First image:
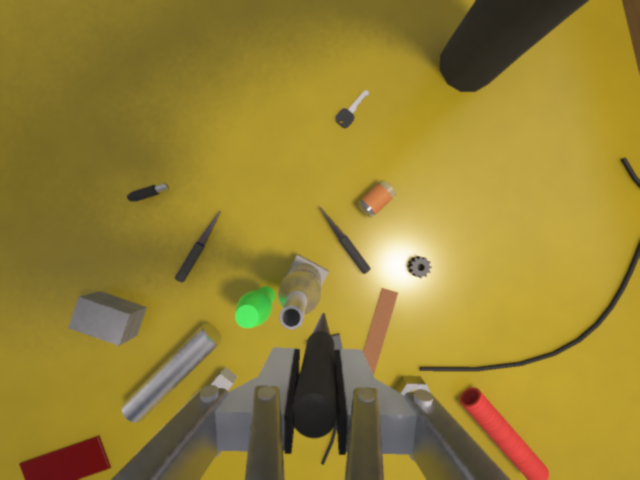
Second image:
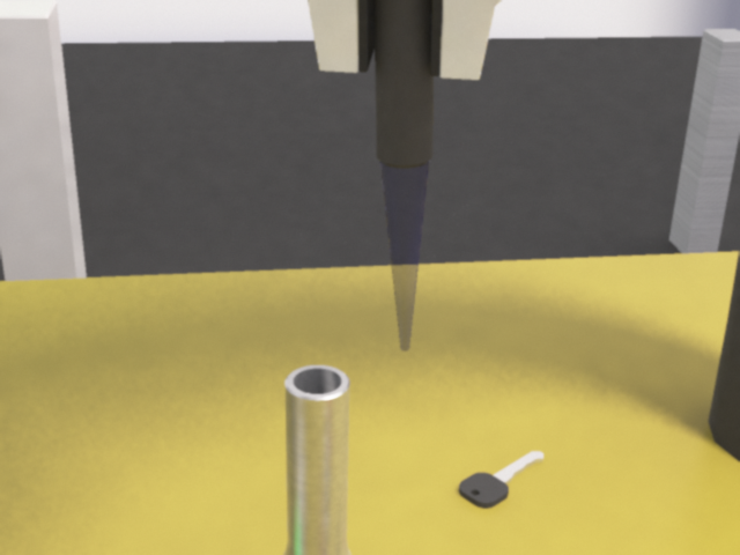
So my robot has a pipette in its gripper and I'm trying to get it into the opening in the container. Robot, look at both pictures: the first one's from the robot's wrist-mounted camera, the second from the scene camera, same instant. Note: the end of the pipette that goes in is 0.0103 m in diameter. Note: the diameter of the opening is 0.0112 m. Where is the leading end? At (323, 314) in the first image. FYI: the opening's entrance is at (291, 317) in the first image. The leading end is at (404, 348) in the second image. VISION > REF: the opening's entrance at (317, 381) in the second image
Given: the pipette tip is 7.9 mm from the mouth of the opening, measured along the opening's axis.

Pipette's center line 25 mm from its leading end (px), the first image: (322, 328)
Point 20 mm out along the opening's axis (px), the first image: (287, 328)
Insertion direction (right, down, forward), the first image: [0.00, -0.02, 1.00]
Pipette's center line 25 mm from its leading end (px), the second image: (404, 248)
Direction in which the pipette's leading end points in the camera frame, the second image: [0.02, 0.90, 0.44]
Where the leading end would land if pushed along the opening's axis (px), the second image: (403, 378)
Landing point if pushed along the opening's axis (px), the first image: (323, 311)

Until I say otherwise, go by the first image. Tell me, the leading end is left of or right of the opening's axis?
Right

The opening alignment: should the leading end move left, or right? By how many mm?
Left, 18.6 mm

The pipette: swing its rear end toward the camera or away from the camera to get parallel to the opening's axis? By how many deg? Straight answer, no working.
Toward, 1 deg

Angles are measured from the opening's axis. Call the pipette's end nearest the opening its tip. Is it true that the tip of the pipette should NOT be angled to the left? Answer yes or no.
no

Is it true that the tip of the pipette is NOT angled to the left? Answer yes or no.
yes

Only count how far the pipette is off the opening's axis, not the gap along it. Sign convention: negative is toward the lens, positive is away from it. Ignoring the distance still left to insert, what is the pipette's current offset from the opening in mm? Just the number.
-7.0

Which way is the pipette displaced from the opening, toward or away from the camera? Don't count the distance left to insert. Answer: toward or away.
toward
